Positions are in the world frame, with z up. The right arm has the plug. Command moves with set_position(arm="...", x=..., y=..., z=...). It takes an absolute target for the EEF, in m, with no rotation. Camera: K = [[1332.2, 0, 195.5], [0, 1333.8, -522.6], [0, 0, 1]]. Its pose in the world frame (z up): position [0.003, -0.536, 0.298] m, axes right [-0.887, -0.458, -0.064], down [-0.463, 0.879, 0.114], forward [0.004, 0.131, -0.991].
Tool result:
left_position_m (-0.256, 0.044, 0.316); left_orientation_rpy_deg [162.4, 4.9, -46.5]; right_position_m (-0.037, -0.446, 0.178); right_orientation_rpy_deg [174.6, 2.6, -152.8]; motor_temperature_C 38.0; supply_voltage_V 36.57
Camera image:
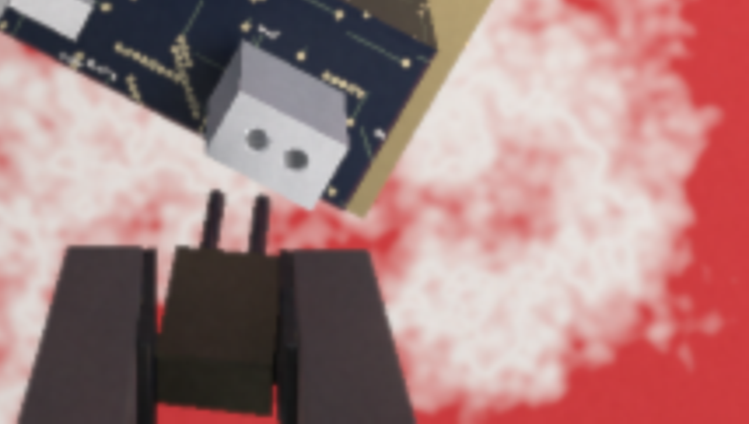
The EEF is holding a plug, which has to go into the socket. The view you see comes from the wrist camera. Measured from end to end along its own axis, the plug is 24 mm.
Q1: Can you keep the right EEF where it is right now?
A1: set_position(arm="right", x=-0.037, y=-0.446, z=0.178)

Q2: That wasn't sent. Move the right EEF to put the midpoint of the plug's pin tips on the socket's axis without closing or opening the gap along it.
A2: set_position(arm="right", x=-0.040, y=-0.448, z=0.178)
